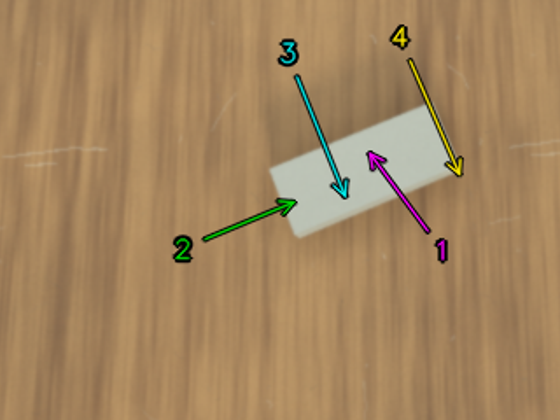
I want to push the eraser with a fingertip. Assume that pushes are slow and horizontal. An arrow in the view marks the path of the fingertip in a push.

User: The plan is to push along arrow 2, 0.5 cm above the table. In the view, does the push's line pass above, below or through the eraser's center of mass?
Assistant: Through it

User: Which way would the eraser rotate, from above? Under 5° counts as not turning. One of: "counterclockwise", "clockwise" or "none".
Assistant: none
